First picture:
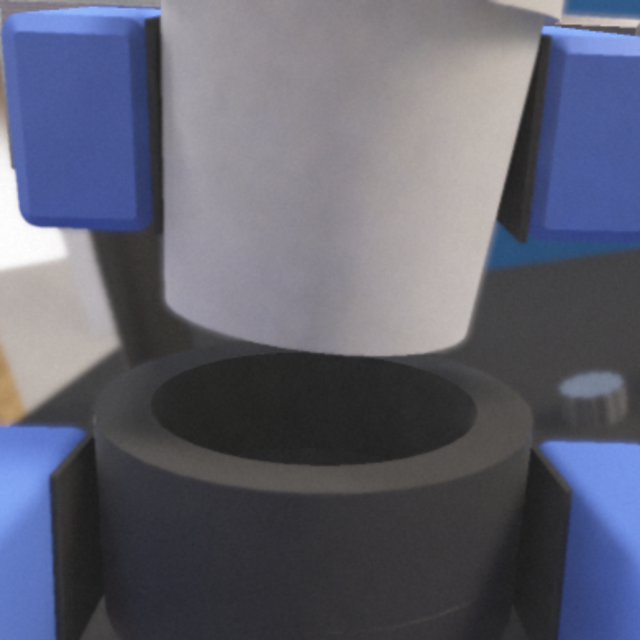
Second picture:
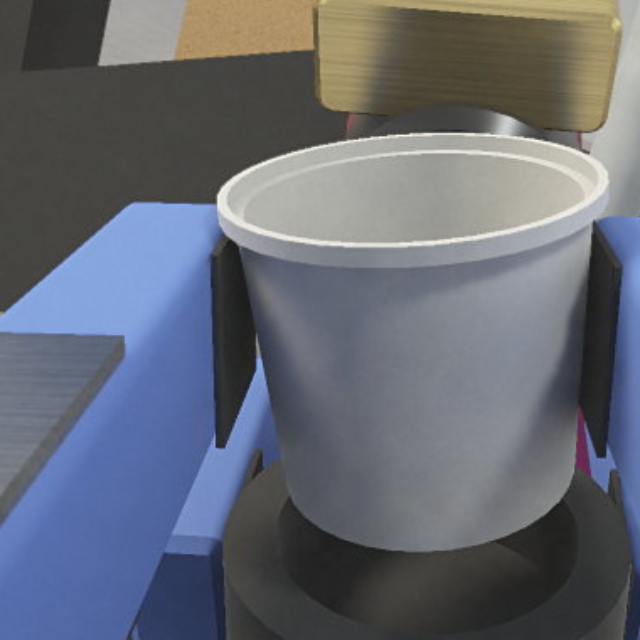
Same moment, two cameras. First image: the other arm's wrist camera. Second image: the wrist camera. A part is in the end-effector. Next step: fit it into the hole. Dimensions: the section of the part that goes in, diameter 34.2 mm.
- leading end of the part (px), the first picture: (317, 309)
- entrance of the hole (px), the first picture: (315, 400)
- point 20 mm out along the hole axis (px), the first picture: (320, 227)
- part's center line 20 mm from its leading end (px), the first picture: (338, 127)
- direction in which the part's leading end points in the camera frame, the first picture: [-0.12, 0.93, 0.34]
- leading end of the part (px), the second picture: (430, 459)
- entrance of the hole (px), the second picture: (427, 525)
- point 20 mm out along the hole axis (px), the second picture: (433, 381)
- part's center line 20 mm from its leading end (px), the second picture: (420, 306)
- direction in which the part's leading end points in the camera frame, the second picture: [0.05, 0.95, 0.32]
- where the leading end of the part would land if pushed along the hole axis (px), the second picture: (427, 533)
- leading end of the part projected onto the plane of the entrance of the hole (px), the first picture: (314, 395)
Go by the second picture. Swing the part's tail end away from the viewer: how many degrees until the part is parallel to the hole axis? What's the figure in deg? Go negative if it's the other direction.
0
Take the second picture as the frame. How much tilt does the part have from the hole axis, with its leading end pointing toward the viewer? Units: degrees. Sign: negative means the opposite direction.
0
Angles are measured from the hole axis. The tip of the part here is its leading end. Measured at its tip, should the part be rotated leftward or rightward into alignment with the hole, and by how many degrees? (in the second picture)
Leftward, 5°
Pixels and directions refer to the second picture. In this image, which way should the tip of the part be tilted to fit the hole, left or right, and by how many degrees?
Left, 5 degrees
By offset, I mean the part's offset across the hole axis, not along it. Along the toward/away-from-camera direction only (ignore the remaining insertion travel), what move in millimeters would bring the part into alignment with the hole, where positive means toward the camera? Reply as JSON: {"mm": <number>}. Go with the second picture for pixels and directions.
{"mm": -1.6}
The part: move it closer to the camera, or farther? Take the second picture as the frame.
Farther
